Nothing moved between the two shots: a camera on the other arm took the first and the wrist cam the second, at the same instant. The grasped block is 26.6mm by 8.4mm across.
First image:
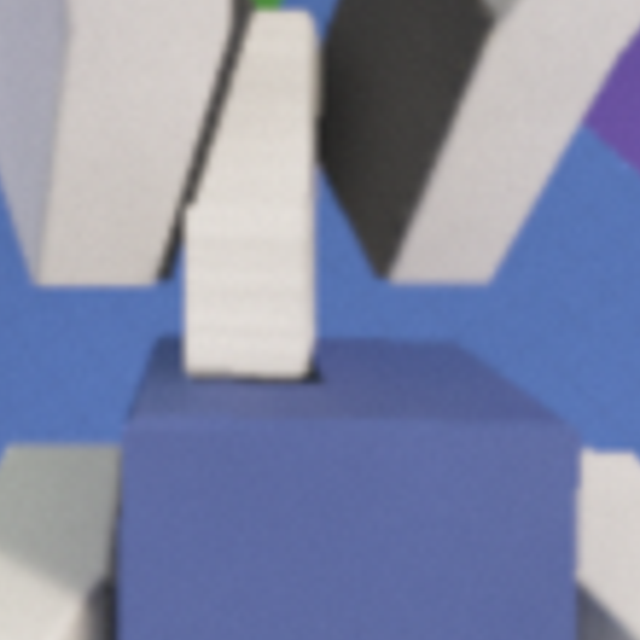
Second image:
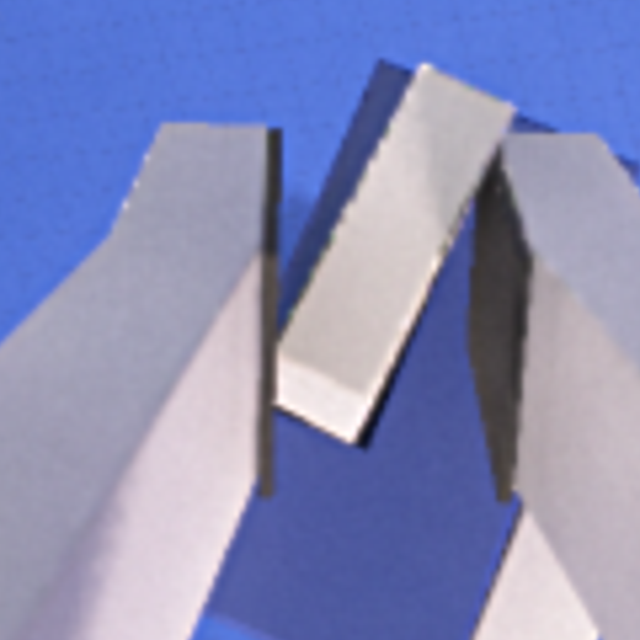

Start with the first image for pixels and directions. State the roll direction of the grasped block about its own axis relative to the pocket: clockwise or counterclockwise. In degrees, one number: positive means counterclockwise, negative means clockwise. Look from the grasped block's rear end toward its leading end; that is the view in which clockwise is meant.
-5
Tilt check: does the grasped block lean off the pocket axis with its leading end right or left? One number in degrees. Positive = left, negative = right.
0
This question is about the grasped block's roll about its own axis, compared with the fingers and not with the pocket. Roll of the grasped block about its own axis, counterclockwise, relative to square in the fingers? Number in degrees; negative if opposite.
-26
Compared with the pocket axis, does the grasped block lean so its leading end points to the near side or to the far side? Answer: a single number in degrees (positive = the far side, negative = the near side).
0
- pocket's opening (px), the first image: (255, 361)
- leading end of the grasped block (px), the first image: (255, 357)
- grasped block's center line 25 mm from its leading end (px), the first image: (259, 33)
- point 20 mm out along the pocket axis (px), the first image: (259, 103)
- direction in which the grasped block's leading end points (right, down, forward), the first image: [-0.01, 0.99, 0.10]
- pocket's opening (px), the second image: (377, 291)
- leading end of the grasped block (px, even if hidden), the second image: (376, 292)
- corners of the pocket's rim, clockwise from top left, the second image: (386, 141), (477, 178), (367, 451), (271, 409)
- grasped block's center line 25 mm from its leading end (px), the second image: (395, 227)
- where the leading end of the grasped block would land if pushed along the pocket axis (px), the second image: (376, 293)
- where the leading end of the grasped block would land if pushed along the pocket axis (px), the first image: (255, 362)
